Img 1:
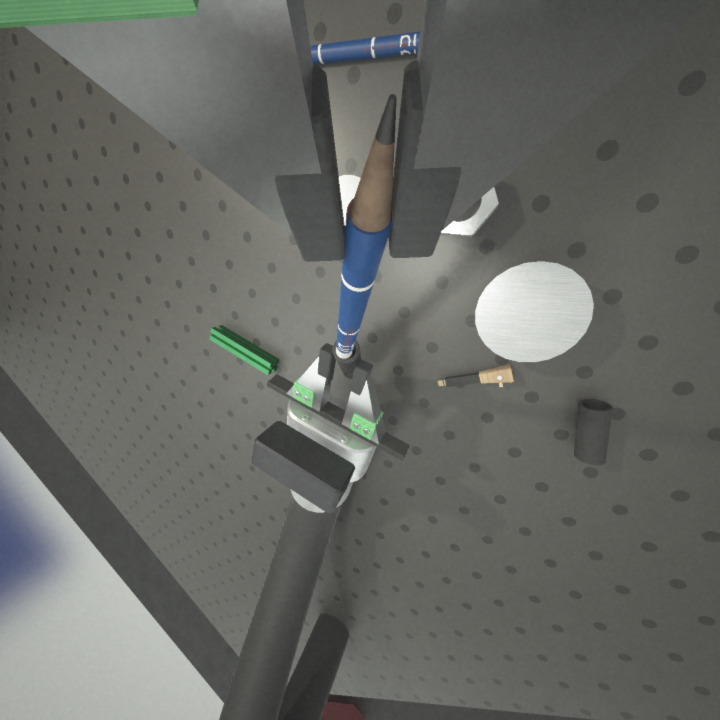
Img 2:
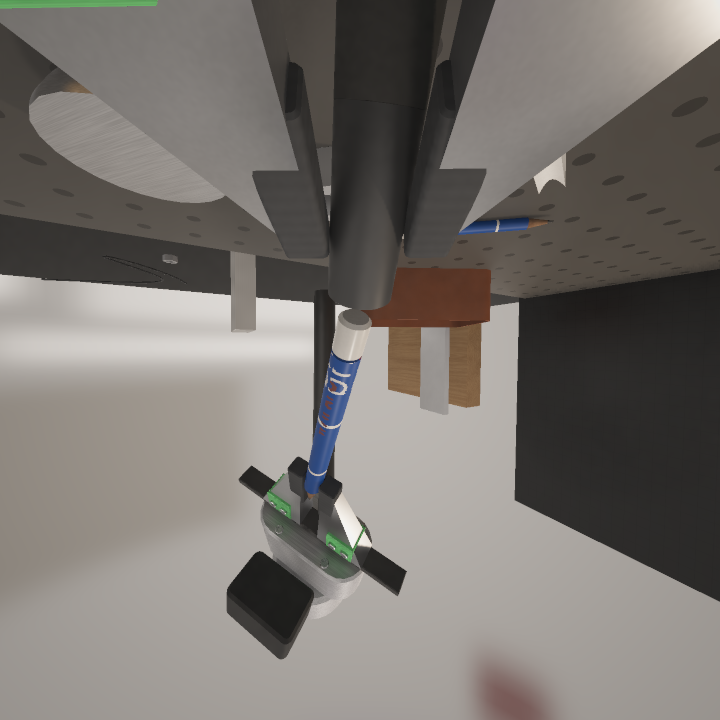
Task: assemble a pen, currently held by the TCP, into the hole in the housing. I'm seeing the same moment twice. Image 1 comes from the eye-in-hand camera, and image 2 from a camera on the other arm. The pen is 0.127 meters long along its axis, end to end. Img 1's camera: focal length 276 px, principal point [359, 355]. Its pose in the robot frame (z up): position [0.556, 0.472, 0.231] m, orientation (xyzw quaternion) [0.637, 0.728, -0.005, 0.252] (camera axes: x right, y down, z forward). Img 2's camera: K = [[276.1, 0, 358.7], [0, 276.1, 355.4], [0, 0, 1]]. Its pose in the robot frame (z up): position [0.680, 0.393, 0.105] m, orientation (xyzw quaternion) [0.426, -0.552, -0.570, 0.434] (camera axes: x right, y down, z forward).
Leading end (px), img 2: [355, 316]
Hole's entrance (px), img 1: [346, 349]
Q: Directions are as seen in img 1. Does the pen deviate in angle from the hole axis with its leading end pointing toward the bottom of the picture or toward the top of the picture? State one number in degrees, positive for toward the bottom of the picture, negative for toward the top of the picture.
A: 0
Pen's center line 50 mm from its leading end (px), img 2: [328, 423]
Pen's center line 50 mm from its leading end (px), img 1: [350, 320]
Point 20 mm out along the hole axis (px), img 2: [353, 355]
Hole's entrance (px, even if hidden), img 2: [359, 294]
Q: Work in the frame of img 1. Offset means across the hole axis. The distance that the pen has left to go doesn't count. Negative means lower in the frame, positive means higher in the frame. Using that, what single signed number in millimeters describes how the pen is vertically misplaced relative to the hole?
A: -2 mm
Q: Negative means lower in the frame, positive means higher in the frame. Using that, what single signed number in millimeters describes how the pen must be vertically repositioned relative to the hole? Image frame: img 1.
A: +2 mm
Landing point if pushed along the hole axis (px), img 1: [344, 353]
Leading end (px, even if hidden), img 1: [344, 351]
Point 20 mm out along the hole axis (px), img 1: [343, 339]
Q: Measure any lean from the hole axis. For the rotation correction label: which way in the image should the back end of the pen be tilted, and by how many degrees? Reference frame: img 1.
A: Left, 8°
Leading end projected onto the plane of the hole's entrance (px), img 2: [357, 299]
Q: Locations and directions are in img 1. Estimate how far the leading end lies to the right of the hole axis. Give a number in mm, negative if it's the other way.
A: -1
